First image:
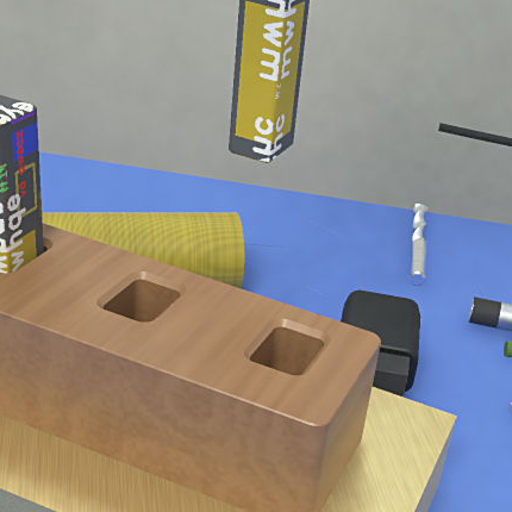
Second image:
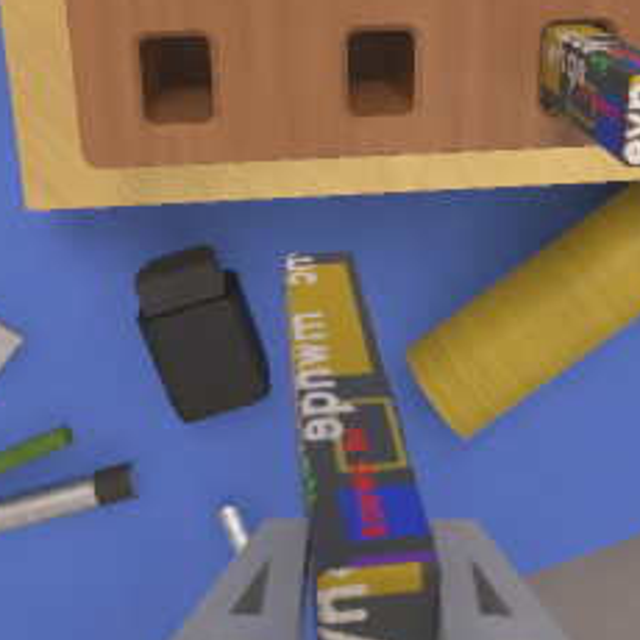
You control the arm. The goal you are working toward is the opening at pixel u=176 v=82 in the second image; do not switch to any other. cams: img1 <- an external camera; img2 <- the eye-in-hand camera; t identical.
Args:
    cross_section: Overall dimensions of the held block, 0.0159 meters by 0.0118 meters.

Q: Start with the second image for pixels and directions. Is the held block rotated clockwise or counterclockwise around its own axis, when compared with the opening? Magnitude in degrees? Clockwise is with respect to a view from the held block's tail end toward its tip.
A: 0 degrees
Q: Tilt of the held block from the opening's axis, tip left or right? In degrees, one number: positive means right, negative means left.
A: 0
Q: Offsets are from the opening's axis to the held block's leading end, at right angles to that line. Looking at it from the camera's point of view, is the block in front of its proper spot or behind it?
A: behind
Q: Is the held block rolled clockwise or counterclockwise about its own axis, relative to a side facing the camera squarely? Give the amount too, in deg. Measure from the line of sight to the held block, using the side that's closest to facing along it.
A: clockwise, 8 degrees
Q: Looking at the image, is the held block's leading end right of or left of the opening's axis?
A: right
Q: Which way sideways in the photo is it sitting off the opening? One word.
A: right
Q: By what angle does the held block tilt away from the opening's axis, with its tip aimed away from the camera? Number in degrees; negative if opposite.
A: 0
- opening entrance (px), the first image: [288, 345]
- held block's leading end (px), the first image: [261, 148]
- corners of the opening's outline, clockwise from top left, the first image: [278, 319], [327, 336], [299, 373], [247, 355]
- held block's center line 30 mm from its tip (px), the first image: [272, 32]
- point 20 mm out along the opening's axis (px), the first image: [297, 276]
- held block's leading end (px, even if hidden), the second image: [320, 293]
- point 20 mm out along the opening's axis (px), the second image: [168, 110]
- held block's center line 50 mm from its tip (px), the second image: [354, 489]
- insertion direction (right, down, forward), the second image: [-0.12, -0.30, 0.95]
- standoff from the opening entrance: 35 mm
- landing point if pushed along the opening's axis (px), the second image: [306, 216]
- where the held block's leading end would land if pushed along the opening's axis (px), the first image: [250, 264]
